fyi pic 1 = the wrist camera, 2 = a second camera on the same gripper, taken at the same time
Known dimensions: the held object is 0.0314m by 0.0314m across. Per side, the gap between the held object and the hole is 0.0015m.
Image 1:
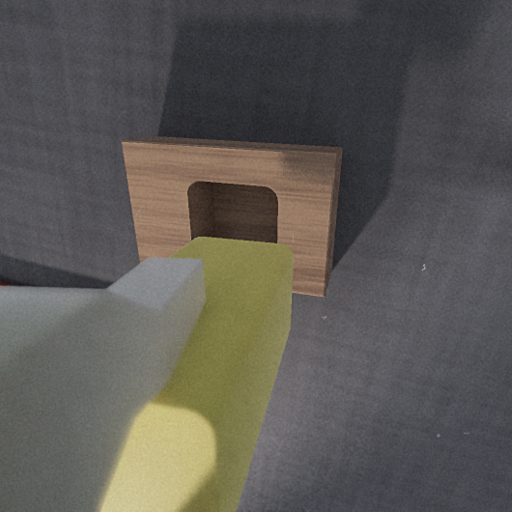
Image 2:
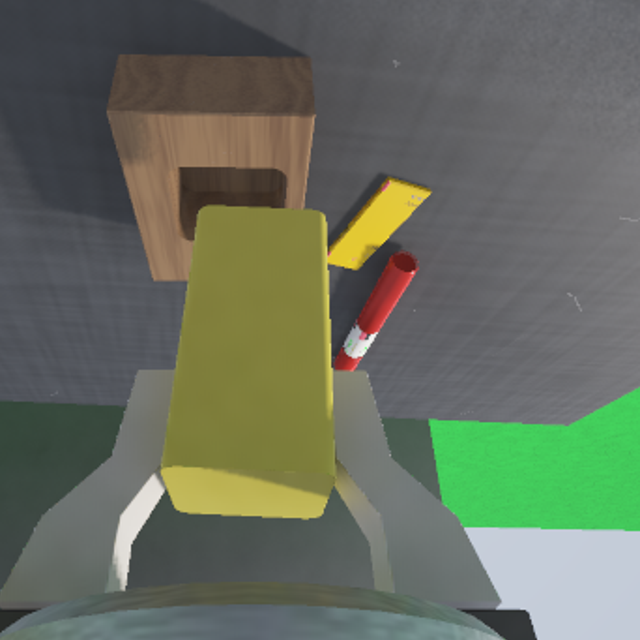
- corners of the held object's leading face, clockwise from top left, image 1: (190, 235), (294, 244), (289, 338), (196, 326)
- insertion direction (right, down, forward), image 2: [0.00, -0.85, 0.53]
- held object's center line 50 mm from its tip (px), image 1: (156, 413)
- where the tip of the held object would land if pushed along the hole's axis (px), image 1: (265, 258)
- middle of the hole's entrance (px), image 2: (228, 207)
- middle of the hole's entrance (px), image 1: (232, 230)

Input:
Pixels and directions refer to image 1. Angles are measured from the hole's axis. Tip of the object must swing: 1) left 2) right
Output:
2

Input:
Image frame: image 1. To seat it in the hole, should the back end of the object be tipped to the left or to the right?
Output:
left
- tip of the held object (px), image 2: (260, 249)
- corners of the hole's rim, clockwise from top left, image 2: (165, 166), (288, 168), (282, 242), (178, 241)
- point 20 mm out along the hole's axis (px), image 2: (226, 261)

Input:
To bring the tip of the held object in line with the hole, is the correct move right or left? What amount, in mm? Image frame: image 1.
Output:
left, 12.2 mm

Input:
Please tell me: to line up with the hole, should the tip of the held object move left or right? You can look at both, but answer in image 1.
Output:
left

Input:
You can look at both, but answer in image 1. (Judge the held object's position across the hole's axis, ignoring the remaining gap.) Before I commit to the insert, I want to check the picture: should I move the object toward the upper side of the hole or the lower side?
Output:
Move it toward the upper side in the picture.

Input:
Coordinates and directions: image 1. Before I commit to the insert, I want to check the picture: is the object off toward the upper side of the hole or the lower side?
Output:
It's off toward the lower side in the picture.
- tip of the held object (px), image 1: (241, 288)
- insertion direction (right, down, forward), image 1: [0.22, -0.37, 0.90]
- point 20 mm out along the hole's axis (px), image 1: (208, 249)

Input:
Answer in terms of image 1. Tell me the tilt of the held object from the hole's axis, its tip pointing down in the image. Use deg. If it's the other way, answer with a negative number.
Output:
2.2
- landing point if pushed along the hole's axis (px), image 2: (261, 179)
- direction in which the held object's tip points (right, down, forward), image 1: [0.15, -0.34, 0.93]
